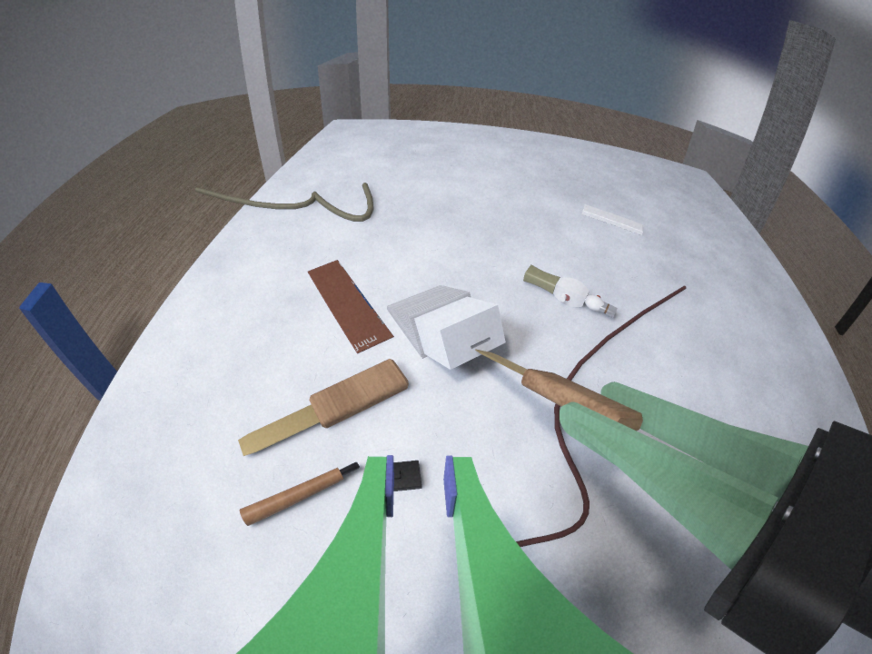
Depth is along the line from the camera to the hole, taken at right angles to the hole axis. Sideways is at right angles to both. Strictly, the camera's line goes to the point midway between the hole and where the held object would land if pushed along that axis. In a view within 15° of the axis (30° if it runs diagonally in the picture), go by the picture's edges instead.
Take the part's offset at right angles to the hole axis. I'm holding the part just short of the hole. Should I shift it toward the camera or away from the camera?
I should shift it toward the camera.

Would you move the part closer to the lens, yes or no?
Yes

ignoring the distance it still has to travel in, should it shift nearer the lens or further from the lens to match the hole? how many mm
nearer the lens, 3.7 mm

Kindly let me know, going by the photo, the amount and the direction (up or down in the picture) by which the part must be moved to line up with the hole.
Up, 4.0 mm

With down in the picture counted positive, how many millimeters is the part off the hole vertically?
4.0 mm

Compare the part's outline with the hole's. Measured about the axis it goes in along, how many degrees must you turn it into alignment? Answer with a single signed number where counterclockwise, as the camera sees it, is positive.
+33.5 degrees

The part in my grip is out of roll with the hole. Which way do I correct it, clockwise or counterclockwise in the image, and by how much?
Counterclockwise, by 33.5°.

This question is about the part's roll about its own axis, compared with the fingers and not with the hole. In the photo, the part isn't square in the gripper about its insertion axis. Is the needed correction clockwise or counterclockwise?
Counterclockwise
